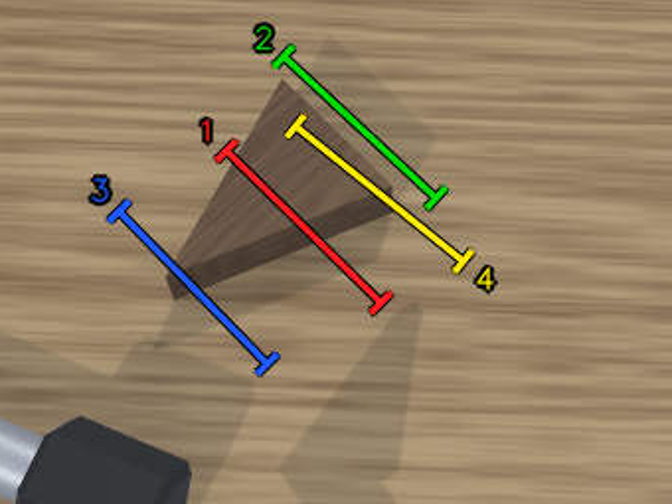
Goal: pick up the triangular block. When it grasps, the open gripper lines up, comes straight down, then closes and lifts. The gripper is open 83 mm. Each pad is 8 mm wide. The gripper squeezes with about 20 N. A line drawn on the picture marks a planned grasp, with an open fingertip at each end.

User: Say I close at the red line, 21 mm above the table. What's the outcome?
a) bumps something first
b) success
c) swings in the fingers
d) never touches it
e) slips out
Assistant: b
